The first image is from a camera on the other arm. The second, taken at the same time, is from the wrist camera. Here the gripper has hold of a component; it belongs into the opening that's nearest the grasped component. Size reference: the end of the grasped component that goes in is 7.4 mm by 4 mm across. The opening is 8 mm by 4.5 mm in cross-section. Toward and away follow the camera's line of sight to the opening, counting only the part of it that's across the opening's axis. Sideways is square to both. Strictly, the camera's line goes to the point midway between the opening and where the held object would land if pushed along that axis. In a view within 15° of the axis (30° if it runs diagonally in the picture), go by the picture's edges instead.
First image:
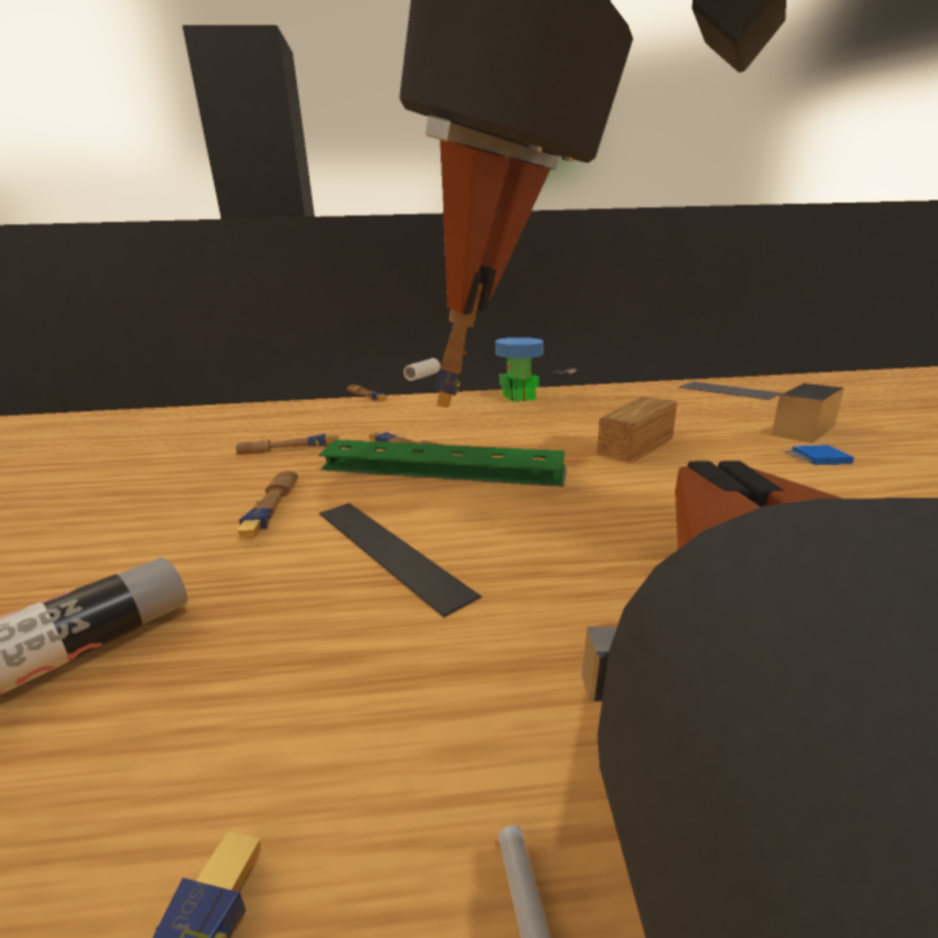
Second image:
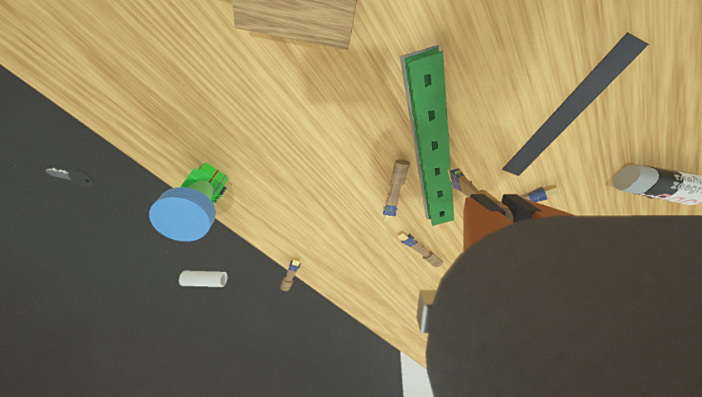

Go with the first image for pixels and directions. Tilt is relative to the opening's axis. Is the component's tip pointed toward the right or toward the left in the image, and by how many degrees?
Toward the left, 17°
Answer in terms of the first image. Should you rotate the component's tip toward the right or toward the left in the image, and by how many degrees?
Toward the right, 17°
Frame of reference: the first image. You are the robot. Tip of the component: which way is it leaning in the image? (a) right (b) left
b
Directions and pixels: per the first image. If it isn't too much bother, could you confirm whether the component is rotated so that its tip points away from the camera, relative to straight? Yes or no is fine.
Yes
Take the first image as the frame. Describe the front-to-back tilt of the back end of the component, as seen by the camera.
Leaning toward the camera
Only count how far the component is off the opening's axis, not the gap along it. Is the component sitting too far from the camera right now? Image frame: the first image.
Yes
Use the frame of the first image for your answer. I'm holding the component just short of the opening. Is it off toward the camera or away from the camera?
It's off away from the camera.
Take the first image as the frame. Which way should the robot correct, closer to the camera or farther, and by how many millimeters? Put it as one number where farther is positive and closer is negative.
-1 mm
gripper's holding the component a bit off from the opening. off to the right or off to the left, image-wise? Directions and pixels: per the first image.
to the left
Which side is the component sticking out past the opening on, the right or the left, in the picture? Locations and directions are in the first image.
left
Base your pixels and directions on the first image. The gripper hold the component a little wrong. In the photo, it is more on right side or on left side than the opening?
Left side
